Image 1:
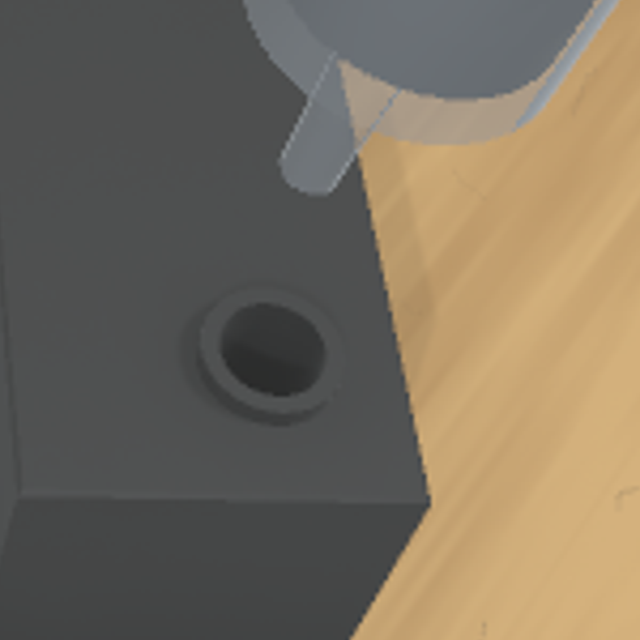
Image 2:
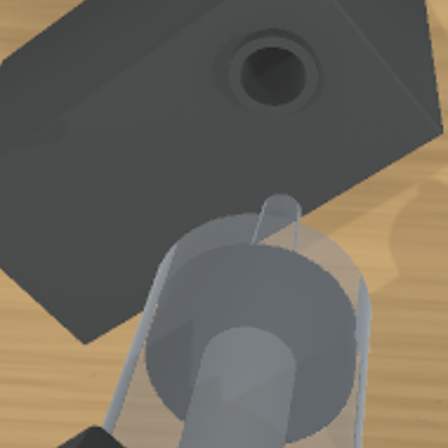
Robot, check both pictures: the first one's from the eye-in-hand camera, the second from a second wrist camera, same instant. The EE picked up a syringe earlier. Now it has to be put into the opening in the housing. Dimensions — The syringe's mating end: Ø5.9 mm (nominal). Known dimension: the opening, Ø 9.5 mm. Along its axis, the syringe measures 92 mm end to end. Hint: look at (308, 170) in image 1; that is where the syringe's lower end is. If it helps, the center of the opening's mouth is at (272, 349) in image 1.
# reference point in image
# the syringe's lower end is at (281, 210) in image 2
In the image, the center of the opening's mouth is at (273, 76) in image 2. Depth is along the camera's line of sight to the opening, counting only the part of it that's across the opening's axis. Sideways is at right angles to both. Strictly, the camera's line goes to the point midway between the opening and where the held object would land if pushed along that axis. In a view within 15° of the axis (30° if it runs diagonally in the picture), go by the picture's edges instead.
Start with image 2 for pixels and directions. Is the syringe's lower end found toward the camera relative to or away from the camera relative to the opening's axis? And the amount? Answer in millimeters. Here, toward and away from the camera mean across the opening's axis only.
away, 2 mm
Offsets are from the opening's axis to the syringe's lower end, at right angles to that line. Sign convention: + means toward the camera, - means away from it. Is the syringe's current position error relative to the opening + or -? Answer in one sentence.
The error is -.
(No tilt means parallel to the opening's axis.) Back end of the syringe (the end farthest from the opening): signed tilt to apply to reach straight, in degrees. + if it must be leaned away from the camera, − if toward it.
4°
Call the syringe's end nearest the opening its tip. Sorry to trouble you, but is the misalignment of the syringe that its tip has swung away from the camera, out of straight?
Yes
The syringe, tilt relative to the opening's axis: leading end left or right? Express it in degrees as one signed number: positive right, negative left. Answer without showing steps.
4
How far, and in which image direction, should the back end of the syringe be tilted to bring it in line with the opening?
4° to the right
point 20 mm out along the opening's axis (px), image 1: (323, 228)
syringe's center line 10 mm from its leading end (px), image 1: (352, 96)
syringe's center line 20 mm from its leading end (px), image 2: (261, 305)
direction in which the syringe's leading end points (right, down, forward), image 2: [0.11, -0.46, 0.88]
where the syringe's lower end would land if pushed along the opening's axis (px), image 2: (290, 91)
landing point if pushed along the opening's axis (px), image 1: (236, 353)
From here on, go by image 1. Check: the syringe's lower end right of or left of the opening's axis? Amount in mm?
left, 3 mm
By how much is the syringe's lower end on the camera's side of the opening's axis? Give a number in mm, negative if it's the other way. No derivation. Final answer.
2
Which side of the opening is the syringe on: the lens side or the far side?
the lens side
